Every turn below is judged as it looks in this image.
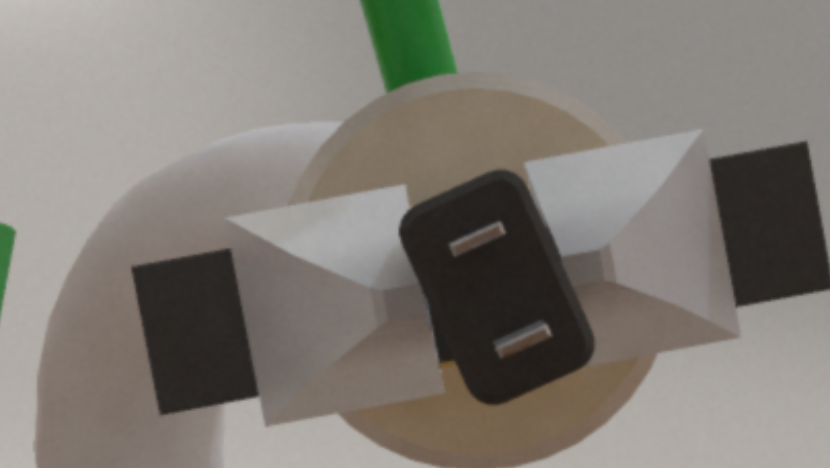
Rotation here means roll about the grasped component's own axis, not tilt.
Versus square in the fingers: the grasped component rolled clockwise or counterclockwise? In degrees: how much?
14° counterclockwise

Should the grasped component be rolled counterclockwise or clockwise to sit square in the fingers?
Clockwise
